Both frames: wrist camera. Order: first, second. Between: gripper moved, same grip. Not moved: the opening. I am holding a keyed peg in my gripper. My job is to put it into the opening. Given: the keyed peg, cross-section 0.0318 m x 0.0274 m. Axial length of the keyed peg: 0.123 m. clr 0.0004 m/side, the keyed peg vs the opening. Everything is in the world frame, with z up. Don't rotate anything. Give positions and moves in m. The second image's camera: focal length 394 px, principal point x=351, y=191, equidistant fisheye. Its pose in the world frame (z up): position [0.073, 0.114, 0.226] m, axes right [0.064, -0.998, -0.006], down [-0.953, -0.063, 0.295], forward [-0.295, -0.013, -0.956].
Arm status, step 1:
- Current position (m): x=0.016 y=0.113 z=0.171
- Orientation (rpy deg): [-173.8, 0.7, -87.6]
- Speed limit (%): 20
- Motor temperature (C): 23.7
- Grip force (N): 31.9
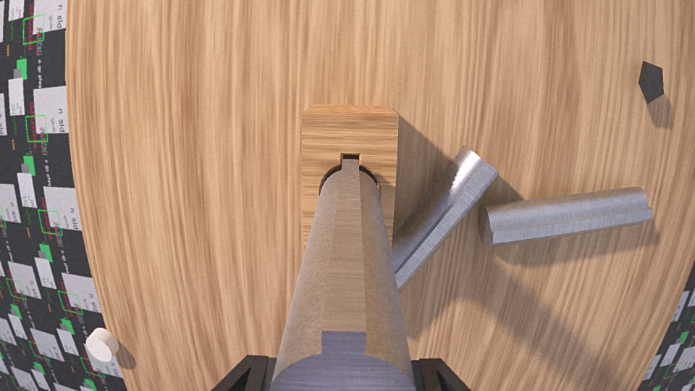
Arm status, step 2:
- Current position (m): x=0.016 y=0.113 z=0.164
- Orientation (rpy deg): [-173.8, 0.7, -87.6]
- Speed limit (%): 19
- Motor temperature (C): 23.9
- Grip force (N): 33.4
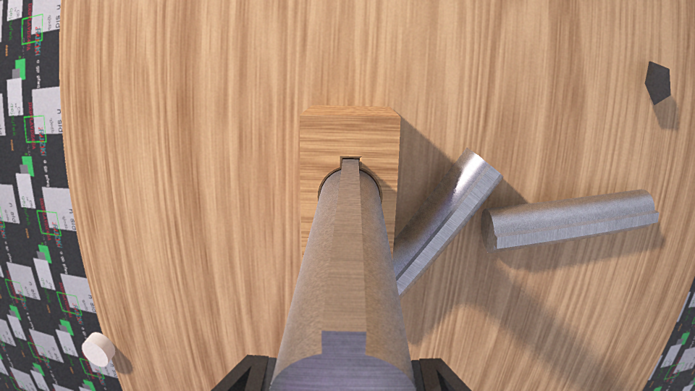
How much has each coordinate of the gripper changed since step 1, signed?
x=0.000 y=0.000 z=-0.007
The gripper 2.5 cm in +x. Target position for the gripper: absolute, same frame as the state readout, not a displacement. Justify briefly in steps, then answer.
Now at x=0.016 y=0.113 z=0.164
Move by x=0.025 y=0.000 z=0.000
x: 0.016 + 0.025 = 0.041
y: 0.113 + 0.000 = 0.113
z: 0.164 + 0.000 = 0.164
So: x=0.041 y=0.113 z=0.164
